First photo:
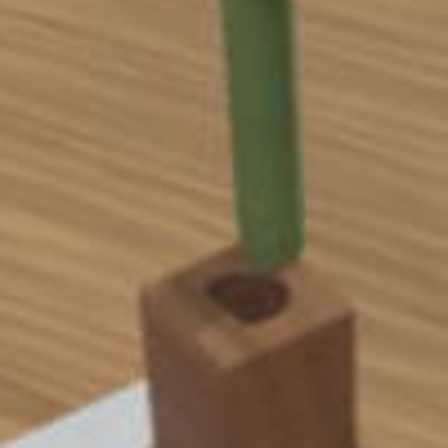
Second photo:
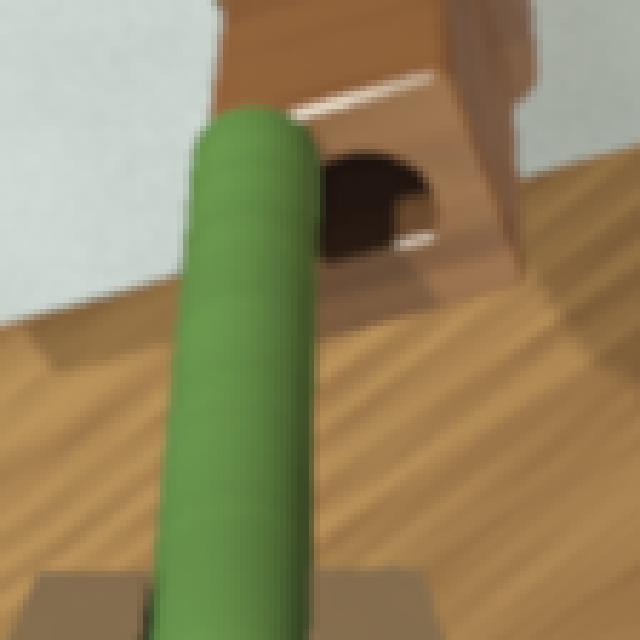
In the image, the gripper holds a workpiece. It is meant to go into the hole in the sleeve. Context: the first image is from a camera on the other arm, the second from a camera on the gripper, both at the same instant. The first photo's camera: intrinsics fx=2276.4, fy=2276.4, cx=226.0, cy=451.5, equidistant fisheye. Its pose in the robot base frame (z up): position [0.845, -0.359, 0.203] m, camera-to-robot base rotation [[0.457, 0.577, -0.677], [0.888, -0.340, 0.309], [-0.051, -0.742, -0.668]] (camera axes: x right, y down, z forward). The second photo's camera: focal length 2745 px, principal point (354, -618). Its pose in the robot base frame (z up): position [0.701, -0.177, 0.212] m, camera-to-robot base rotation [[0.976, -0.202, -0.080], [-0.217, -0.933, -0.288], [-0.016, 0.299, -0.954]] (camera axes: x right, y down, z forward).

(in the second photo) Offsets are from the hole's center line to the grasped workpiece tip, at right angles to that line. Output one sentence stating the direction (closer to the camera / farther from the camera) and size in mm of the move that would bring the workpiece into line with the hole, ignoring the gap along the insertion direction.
Move it 4 mm farther from the camera.
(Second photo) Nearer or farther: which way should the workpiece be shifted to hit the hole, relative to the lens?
Farther
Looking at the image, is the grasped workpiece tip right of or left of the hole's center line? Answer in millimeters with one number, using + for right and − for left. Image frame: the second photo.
-7
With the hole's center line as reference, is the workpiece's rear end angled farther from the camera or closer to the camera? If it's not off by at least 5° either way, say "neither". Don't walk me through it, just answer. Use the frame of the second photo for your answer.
neither
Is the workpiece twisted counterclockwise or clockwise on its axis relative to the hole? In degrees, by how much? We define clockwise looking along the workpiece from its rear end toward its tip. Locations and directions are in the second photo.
clockwise, 18°
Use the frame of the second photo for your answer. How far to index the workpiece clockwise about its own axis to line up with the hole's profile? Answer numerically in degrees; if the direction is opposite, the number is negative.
-18
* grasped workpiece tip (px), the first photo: (267, 246)
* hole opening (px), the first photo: (245, 295)
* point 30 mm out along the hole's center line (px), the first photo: (230, 50)
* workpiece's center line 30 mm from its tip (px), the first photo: (252, 7)
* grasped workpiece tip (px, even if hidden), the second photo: (255, 157)
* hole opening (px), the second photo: (366, 214)
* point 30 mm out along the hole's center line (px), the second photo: (359, 539)
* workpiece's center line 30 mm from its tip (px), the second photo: (237, 480)
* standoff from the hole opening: 0 mm
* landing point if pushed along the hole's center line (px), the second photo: (255, 155)
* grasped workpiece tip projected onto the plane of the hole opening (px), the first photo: (267, 248)
